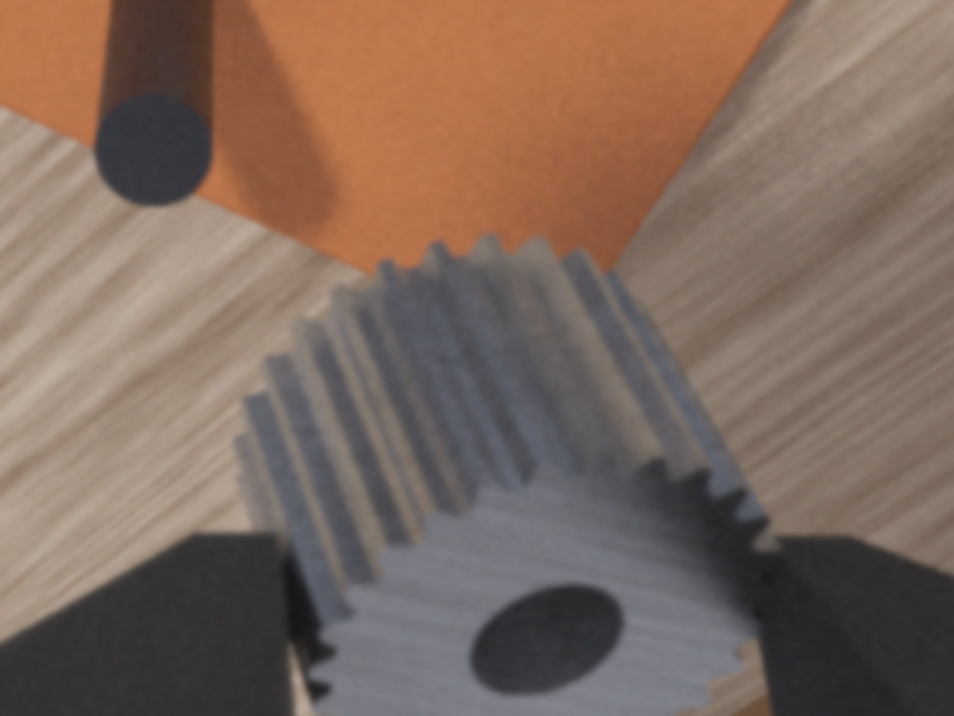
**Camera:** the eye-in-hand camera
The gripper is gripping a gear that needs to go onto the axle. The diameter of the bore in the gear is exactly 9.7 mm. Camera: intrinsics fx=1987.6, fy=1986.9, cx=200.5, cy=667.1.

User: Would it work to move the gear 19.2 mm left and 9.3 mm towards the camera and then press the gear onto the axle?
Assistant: Not yet. Tilt the gear's rear end 11° left and 11° towards the camera, pivoting on its leading end. Then make that move, and guide it straight on.
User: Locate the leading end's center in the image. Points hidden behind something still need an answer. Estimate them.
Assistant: (446, 418)
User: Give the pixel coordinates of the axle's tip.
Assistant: (153, 151)
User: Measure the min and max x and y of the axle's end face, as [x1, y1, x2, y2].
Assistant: [93, 94, 213, 207]
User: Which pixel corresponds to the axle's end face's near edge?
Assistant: (147, 94)
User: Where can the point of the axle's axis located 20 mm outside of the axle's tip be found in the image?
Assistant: (146, 275)
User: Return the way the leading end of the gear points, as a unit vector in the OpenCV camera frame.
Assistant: [-0.21, -0.72, 0.66]
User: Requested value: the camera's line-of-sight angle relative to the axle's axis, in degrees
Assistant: 23°
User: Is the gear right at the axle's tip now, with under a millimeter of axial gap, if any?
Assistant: No
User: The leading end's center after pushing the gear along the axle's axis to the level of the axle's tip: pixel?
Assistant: (415, 246)
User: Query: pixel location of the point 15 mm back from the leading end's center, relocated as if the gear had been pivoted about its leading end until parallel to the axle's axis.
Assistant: (469, 546)
